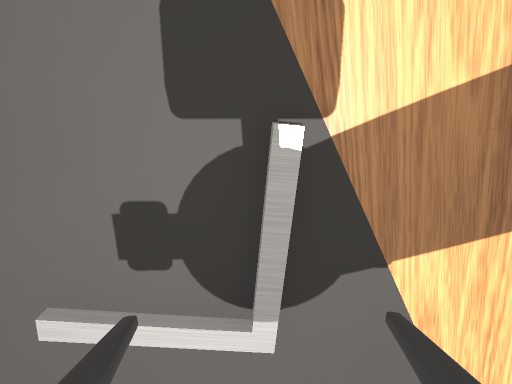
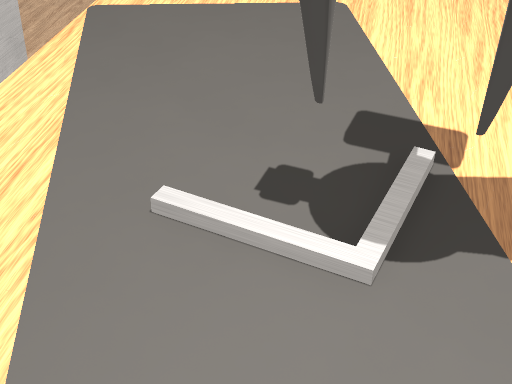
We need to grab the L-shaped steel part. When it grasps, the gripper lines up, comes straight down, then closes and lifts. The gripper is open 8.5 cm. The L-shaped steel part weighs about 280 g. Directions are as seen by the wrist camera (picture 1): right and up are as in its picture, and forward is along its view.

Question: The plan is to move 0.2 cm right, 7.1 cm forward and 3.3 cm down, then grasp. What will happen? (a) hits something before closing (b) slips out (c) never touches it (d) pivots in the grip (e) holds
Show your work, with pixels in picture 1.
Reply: Open fingertips: (191, 321) and (334, 319)
Their height above the table: 0.4 cm
Way in: a finger hits the L-shaped steel part at (184, 332).
Answer: a

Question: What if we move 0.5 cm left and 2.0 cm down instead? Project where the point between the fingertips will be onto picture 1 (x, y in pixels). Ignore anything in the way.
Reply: (247, 376)

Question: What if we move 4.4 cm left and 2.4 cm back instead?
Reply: (92, 361)

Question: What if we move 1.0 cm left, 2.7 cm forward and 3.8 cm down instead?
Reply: (238, 376)

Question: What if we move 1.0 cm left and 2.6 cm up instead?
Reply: (233, 242)

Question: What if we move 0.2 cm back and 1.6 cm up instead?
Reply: (262, 273)

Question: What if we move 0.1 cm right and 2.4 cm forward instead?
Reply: (264, 292)

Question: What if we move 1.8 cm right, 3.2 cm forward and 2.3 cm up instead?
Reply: (300, 236)
